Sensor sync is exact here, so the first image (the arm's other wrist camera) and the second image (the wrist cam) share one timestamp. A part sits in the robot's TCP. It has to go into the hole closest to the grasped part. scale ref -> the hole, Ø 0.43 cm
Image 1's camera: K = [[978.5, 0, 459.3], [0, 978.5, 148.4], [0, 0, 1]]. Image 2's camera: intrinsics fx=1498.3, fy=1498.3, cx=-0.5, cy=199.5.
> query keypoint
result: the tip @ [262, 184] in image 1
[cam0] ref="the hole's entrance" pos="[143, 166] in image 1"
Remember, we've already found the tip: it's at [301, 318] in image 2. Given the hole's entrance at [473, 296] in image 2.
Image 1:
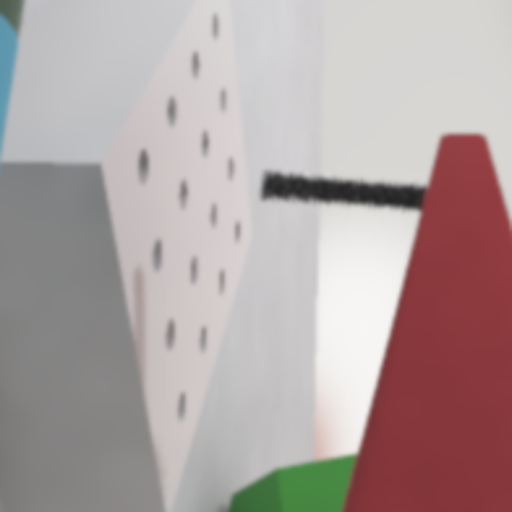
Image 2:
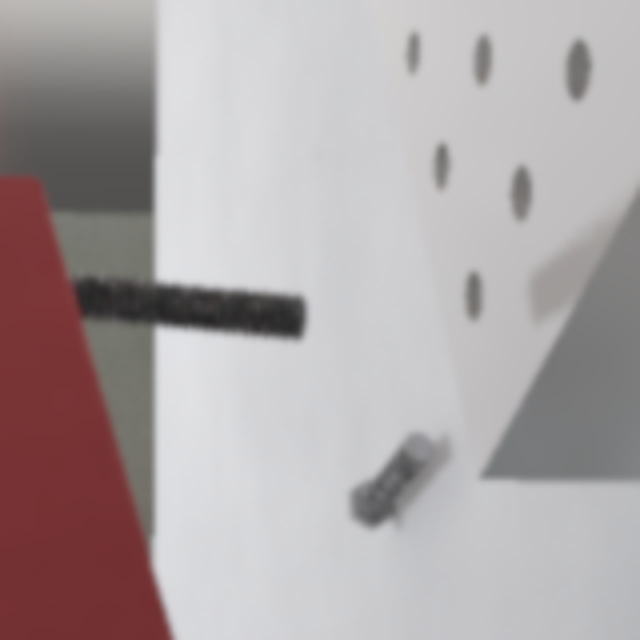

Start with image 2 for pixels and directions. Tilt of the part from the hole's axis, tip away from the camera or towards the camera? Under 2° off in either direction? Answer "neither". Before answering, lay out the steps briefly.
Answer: If it were straight, the part would be seen about 77° from end-on
It's seen about 74° from end-on
Its rear end leans 77 - 74 = 3° towards the camera, so its tip points away from the camera
So: away
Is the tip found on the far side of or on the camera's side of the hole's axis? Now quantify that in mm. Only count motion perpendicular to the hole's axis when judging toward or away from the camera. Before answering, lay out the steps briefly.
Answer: Image 2: tip at [301, 318], hole at [473, 296]
Image 1: tip at [262, 184], hole at [143, 166]
Let g be the gap along the axis, d the offset away from image 2's camera, and s the offset downward in image 2
s ≈ 2.0 mm
In image 2 it looks 13.1 mm out along the axis: 0.95 g + 0.32 d = 13.1
In image 1 it looks 1.9 mm across the axis (down is positive): -1.0 d - 0.07 s = 1.9
Solving: g = 14.5 mm, d = -2.0 mm
So: camera's side, 2.0 mm
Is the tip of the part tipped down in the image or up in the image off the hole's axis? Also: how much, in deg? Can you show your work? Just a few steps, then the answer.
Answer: Tip at [301, 318]
10 mm back along its center line: [178, 306]
If it were straight, that would be at [176, 316]
The difference has a component of 9.9 px up in the image
At about 12.61 px/mm, that's 9.9 / 12.61 = 0.8 mm
Its rear end leans asin(0.8 / 10) = 5° that way, so its tip points down in the image
So: down, 5°
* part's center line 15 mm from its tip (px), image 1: [389, 195]
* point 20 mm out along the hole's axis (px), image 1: [311, 169]
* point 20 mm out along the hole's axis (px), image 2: [229, 292]
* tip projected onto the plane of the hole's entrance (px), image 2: [482, 321]
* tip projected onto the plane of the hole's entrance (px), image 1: [137, 182]
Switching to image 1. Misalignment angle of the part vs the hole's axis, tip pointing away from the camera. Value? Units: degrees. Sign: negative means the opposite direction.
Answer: -4
